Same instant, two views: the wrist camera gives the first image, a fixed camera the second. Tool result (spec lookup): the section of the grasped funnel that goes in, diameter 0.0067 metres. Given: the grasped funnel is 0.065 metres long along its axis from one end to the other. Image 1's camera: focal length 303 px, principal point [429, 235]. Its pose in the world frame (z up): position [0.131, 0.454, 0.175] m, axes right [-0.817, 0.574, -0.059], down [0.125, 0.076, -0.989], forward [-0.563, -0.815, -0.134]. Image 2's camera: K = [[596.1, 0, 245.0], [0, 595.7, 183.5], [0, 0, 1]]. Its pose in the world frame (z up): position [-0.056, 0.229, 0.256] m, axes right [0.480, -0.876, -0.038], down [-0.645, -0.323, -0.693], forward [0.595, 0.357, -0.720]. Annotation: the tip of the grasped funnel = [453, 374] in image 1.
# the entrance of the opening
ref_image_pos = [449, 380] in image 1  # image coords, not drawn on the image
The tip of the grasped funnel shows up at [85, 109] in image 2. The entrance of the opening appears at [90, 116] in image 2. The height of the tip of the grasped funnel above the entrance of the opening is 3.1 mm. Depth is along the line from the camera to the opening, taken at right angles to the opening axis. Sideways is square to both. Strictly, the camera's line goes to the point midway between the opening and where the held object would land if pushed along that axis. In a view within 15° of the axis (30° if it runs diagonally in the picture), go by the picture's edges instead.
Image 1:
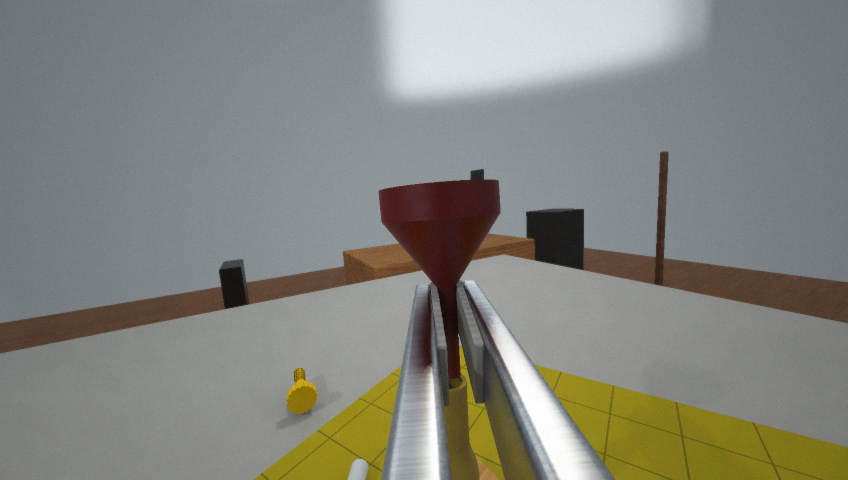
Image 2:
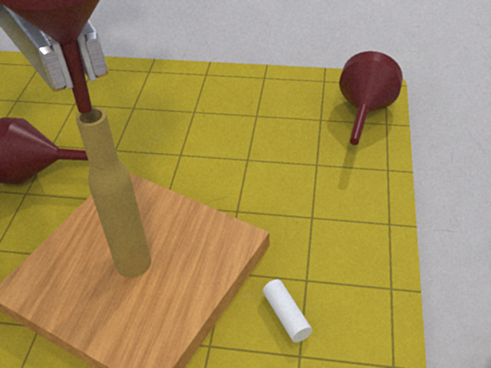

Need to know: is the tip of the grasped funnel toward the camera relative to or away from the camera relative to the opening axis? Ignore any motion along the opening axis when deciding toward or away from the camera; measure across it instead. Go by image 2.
Away
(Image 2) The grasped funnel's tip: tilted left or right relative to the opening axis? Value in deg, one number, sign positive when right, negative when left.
-2
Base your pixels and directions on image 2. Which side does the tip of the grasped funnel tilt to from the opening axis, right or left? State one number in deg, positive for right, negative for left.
-2
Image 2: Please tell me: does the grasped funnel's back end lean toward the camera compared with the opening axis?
Yes
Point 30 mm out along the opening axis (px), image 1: [445, 300]
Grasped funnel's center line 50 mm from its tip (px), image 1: [441, 233]
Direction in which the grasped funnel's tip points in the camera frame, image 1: [0.08, 0.99, 0.09]
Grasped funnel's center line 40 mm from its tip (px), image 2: [62, 18]
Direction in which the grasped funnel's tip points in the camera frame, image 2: [0.00, 0.67, 0.74]
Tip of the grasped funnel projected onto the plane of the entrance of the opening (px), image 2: [87, 115]
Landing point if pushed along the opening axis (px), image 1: [453, 382]
